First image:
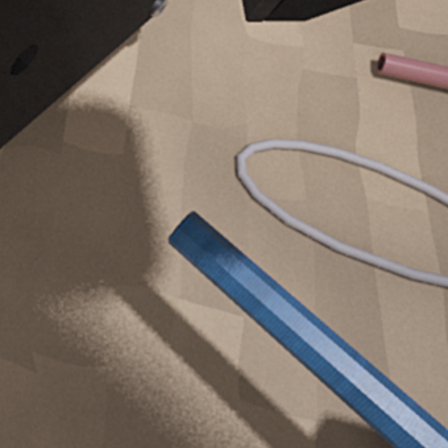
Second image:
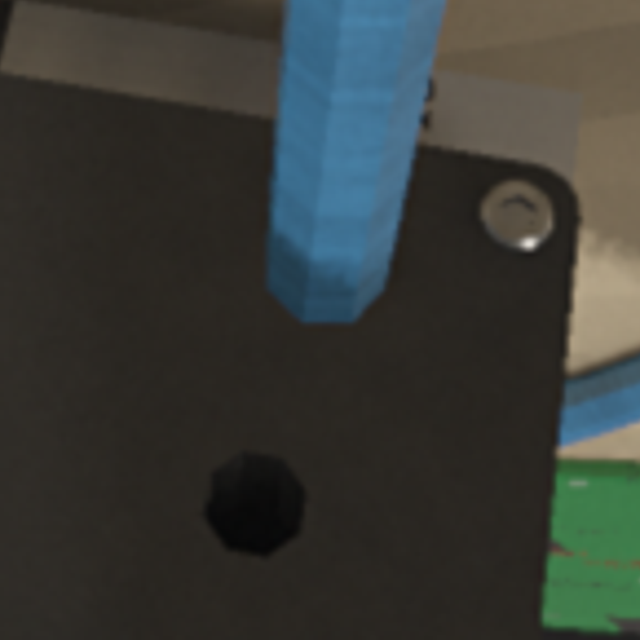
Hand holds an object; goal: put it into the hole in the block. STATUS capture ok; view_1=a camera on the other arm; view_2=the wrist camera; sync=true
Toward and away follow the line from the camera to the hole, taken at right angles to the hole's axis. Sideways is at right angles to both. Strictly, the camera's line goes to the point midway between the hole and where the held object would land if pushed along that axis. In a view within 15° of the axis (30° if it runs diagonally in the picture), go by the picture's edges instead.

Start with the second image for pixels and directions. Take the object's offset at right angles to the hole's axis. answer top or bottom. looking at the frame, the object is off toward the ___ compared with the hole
top
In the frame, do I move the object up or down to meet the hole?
down
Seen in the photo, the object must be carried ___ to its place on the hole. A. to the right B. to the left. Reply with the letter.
B
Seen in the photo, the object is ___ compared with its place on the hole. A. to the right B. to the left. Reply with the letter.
A
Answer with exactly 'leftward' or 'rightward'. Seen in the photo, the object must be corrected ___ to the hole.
leftward
